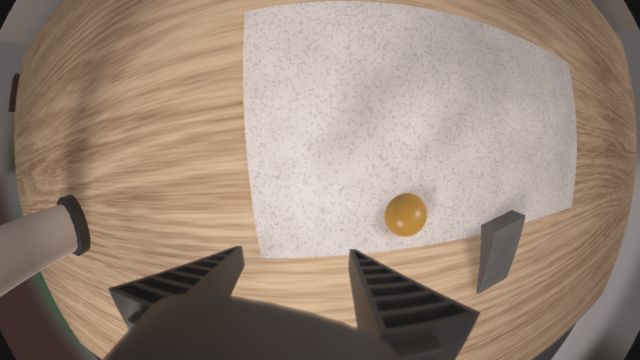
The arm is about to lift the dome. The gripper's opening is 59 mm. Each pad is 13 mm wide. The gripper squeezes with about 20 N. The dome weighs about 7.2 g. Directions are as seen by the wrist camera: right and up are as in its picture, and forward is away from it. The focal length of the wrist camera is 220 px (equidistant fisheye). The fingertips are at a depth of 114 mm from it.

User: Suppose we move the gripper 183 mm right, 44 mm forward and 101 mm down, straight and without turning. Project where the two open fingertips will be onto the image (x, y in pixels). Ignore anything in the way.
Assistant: (458, 322) and (497, 309)

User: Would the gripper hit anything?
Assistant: No.

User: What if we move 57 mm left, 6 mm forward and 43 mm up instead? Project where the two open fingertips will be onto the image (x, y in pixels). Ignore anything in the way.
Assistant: (166, 180) and (246, 181)

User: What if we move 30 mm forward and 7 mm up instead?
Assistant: (257, 232) and (343, 233)

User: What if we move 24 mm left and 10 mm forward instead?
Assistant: (213, 247) and (305, 253)

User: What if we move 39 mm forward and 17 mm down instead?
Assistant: (262, 259) and (341, 261)
